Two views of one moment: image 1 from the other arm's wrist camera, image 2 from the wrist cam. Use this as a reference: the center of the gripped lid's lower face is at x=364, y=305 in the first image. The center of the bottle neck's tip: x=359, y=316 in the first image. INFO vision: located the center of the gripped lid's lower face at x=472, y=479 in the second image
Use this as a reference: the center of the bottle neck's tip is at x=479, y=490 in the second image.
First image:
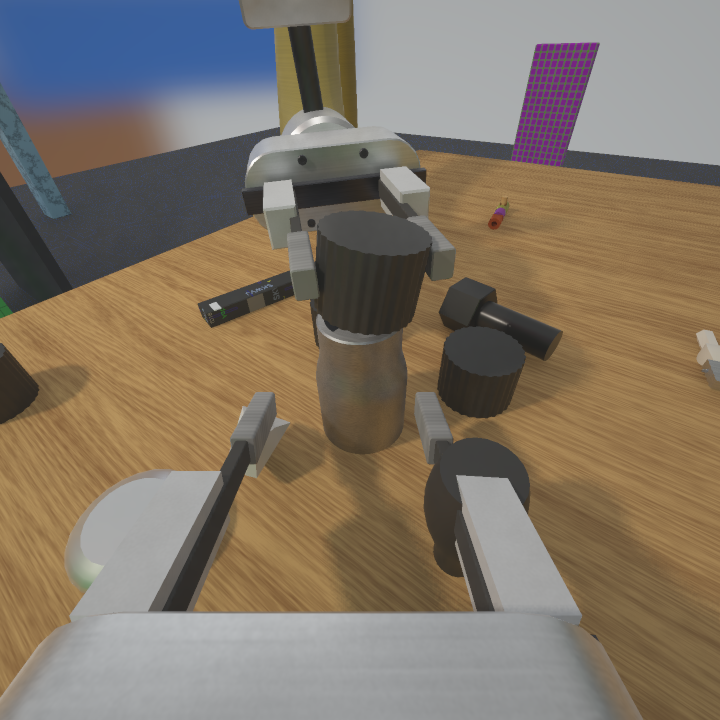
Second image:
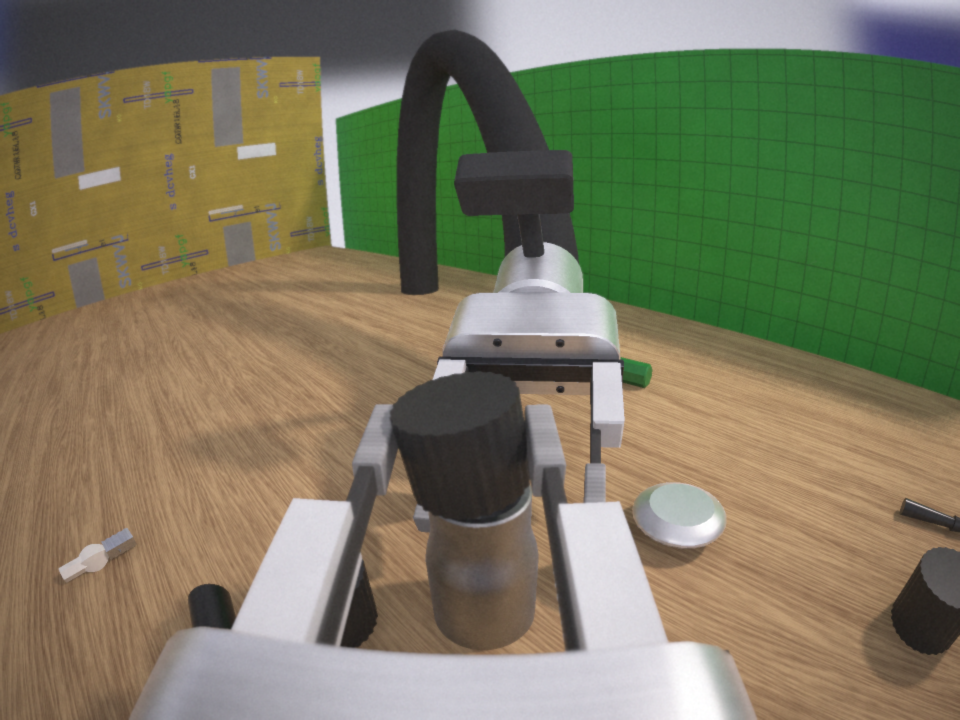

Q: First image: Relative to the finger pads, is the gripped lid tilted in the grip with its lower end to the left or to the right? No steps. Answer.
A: left

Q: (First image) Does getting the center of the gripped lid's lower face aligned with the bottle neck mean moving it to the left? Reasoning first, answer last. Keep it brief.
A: Lower end at x=364, y=305, bottle neck at x=359, y=316
Gap along the axis ≈ 5.0 mm
Pushed straight on, it lands at x=364, y=315
Its miss has a component of 5.0 px to the right
Scale that way ≈ 2.36 px/mm
Offset = 5.0 / 2.36 = 2.1 mm
So: yes

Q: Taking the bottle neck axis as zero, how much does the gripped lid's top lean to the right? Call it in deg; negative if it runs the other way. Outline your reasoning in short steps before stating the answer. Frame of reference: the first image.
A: Lower end at x=364, y=305
30 mm back along its center line: x=374, y=234
If it were straight, that would be at x=362, y=234
The difference has a component of 12.2 px to the right
At about 2.77 px/mm, that's 12.2 / 2.77 = 4.4 mm
Its top leans asin(4.4 / 30) = 8° that way, so its lower end points to the left
So: +8
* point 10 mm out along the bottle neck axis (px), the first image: x=358, y=295
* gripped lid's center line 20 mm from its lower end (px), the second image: x=460, y=430
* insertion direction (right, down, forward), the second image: [0.03, 0.92, 0.39]
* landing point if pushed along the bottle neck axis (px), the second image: x=472, y=490
